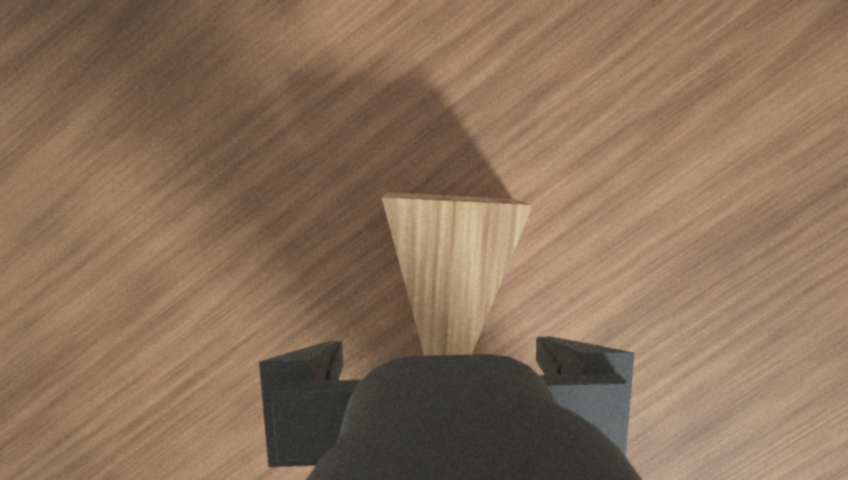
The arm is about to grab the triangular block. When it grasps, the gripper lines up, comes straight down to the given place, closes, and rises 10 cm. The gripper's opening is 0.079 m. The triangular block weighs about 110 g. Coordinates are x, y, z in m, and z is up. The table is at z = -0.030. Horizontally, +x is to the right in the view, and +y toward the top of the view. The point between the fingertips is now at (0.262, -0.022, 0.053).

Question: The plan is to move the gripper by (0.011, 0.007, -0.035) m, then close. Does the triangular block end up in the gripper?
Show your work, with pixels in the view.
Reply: Open fingertips: (376, 307) and (537, 303)
Their height above the table: 0.048 m
Way in: clear.
Between the pads: nothing. They close 0.009 m short of it.
Answer: No
